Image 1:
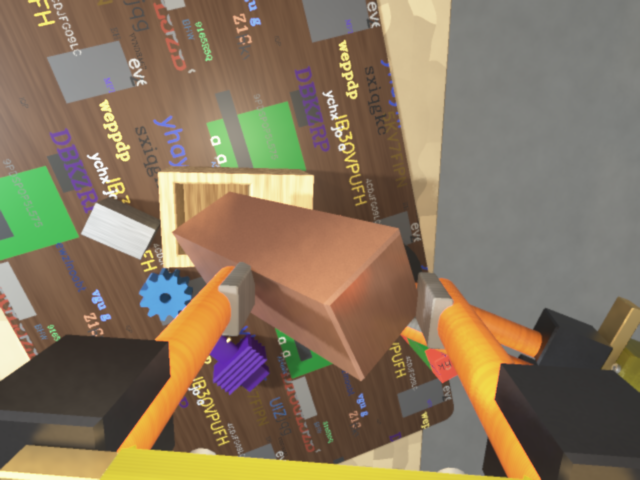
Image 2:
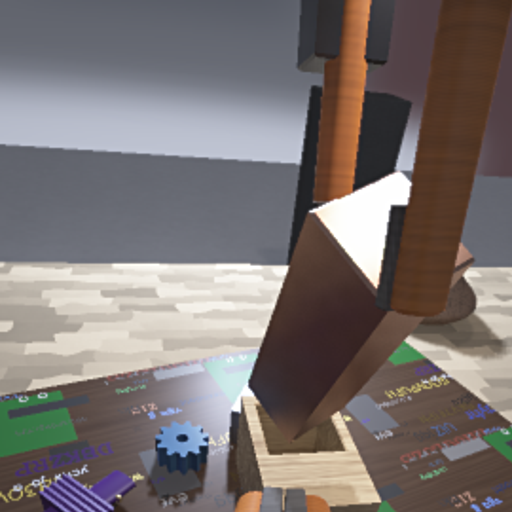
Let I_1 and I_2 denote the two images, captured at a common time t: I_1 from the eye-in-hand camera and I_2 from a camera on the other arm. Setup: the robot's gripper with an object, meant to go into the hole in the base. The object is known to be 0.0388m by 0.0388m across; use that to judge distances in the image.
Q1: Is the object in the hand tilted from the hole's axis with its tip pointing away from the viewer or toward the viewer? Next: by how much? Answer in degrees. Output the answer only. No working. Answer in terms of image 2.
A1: 27° away

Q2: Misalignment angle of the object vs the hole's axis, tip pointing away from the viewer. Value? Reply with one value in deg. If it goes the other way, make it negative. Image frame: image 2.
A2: 27

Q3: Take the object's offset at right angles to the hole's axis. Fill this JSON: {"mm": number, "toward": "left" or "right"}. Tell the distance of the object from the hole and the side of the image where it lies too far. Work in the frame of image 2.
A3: {"mm": 4.9, "toward": "left"}

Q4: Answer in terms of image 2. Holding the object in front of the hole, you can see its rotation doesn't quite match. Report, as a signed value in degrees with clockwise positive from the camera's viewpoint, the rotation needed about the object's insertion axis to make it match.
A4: +30 degrees

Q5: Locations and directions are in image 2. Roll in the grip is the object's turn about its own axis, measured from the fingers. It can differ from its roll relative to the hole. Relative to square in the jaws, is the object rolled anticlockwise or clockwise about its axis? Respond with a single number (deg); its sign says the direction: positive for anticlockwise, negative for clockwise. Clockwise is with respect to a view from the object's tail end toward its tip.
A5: 30

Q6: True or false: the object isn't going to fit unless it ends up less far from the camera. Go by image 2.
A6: False

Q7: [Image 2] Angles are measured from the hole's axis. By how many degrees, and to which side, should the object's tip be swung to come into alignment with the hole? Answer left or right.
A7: 10 degrees, right

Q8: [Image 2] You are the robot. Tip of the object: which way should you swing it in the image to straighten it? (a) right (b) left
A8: a
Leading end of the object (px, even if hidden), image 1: (217, 238)
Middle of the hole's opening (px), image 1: (214, 220)
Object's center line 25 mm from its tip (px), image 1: (240, 248)
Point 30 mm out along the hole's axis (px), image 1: (212, 231)
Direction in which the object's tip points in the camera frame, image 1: [-0.66, -0.20, 0.73]
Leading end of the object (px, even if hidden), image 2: (295, 397)
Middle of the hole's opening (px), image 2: (299, 425)
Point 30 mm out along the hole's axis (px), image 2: (307, 383)
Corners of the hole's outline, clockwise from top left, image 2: (255, 403), (324, 401), (346, 449), (269, 454)
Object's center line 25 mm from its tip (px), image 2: (308, 376)
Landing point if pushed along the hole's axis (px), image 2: (289, 429)
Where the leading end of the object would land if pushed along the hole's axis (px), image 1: (218, 229)

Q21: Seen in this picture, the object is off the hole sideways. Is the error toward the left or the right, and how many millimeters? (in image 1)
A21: Toward the right, 2.3 mm

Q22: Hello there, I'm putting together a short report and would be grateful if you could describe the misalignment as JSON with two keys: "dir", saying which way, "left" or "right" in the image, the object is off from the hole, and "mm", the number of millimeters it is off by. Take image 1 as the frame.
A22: {"dir": "right", "mm": 2.3}
